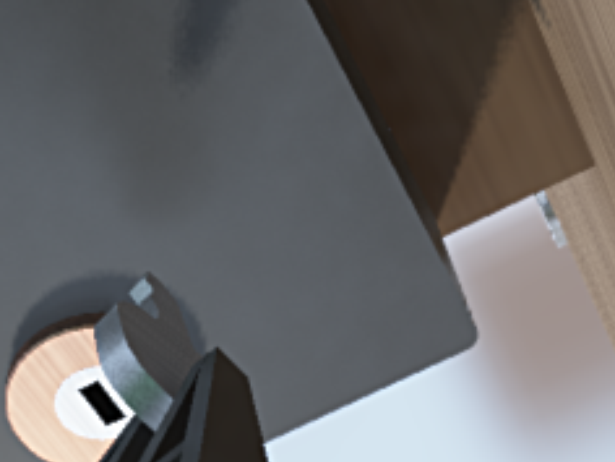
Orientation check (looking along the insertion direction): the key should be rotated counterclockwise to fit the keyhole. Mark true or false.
False

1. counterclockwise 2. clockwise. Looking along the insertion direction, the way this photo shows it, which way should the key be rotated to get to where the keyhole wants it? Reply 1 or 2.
2

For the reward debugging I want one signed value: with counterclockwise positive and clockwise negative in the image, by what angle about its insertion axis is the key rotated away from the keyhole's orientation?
15.6°

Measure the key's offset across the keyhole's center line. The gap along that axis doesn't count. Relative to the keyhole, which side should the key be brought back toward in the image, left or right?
Left

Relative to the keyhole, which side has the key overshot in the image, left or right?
Right

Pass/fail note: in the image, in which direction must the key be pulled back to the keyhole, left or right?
Left

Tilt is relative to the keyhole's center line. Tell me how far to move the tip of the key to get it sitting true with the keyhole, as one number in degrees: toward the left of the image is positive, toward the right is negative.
-7.1°

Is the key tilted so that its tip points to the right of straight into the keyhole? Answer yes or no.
no

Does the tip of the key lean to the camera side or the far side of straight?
It leans to the far side, by 9.2°.

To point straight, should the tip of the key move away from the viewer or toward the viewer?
toward

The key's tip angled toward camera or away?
away

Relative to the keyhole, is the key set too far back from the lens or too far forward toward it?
Too far forward toward the lens, 26 mm.

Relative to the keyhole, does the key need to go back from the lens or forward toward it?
Back from the lens, 26 mm.

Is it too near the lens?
Yes
